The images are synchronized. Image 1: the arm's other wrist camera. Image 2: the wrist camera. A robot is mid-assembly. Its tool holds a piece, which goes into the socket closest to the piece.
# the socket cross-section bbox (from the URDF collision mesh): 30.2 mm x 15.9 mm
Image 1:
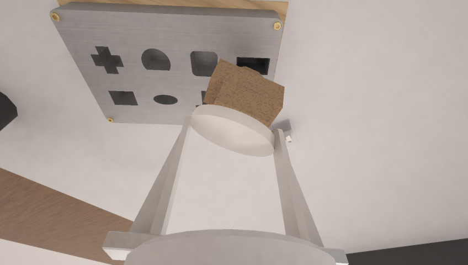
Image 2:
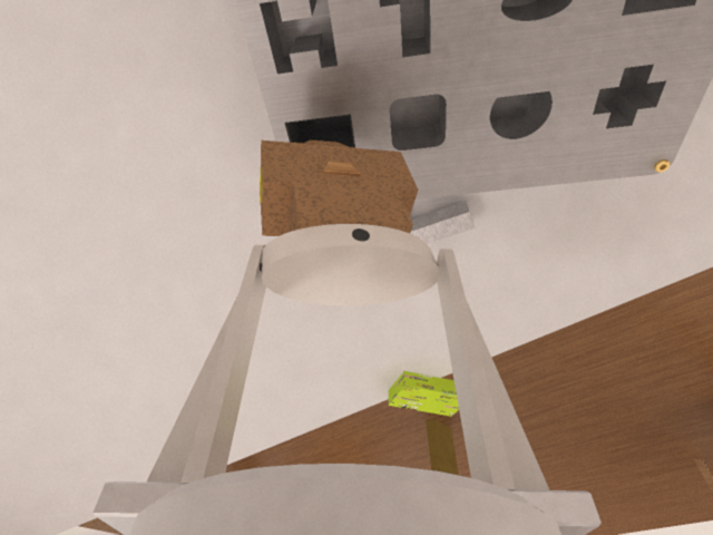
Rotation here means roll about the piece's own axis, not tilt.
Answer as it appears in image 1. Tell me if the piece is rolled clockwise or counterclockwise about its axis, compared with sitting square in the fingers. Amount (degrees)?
Clockwise, 9 deg
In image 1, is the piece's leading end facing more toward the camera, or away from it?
Away
